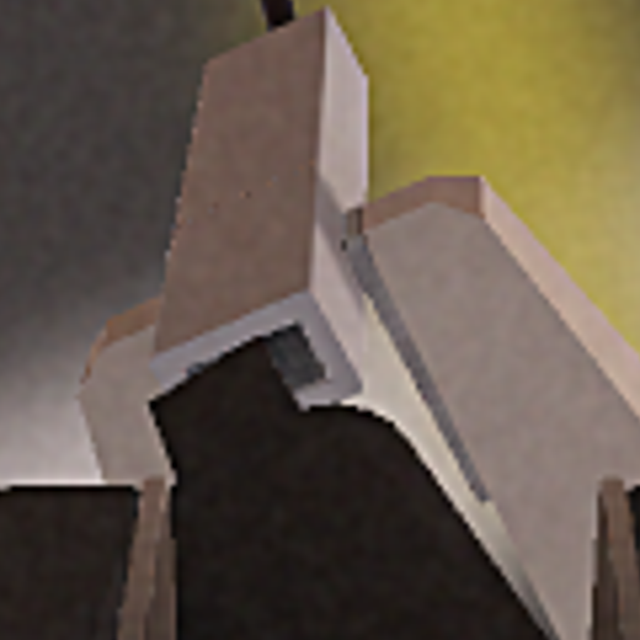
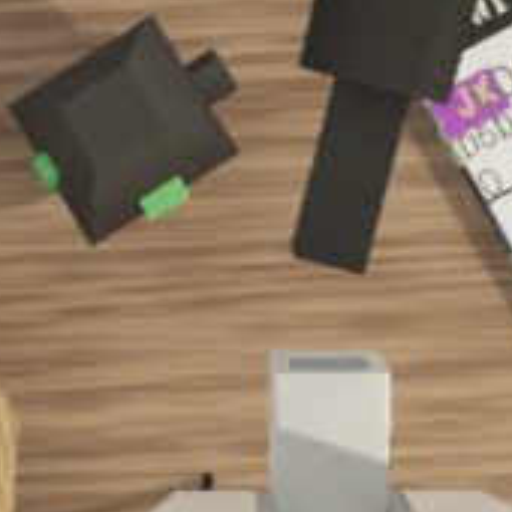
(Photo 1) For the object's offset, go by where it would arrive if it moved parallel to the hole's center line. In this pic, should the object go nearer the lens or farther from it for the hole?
Farther
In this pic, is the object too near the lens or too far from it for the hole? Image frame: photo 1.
Too near
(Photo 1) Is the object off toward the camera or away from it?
toward
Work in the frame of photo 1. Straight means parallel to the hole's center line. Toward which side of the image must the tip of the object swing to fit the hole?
Right
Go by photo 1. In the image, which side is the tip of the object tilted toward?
Left
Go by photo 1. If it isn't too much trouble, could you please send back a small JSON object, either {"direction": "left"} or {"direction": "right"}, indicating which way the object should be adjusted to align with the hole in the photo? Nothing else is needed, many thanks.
{"direction": "right"}
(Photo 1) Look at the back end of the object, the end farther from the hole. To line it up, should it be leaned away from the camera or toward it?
Away
